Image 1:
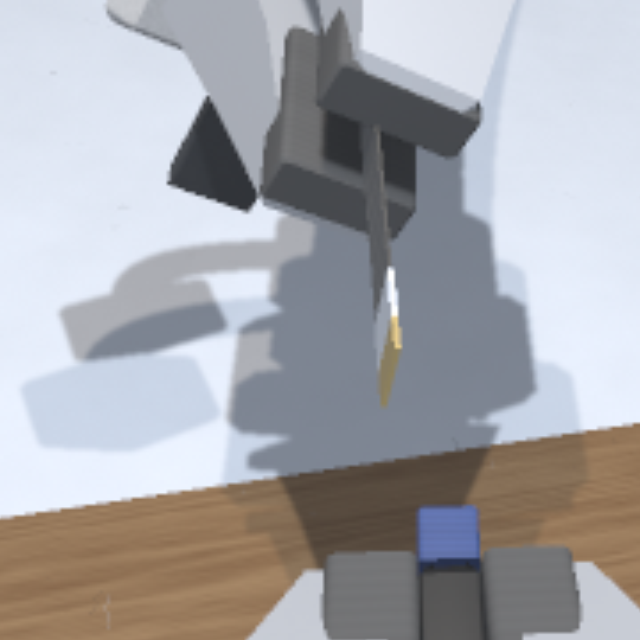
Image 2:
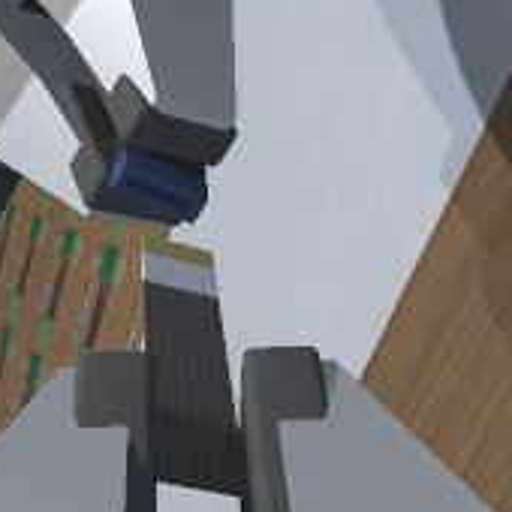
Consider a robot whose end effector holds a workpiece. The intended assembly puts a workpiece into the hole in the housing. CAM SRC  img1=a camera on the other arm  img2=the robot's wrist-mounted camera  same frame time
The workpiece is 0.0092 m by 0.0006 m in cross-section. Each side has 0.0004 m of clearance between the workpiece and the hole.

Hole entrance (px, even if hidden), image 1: [445, 544]
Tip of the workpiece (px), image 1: [390, 378]
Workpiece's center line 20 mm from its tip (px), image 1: [377, 228]
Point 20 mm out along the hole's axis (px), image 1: [439, 360]
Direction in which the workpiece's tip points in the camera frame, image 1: [0.14, 0.76, -0.63]
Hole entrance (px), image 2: [159, 195]
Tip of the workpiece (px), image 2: [177, 245]
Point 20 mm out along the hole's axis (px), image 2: [159, 281]
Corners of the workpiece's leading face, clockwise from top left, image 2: [142, 234], [212, 251], [210, 255], [141, 238]
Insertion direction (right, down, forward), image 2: [-0.10, -0.50, 0.86]
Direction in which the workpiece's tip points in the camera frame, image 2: [-0.13, -0.45, 0.88]
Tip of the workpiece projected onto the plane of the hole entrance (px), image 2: [175, 170]
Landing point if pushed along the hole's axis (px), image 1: [391, 546]
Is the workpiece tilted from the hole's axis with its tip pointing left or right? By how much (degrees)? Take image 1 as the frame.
4° right
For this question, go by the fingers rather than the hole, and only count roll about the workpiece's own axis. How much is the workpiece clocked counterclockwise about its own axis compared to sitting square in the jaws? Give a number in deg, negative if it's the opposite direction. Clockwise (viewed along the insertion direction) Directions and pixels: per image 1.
-19
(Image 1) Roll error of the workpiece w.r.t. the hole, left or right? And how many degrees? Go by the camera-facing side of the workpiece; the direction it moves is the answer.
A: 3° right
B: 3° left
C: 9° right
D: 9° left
C
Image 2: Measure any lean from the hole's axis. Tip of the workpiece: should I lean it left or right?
Right.
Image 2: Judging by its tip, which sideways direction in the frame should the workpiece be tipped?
Right
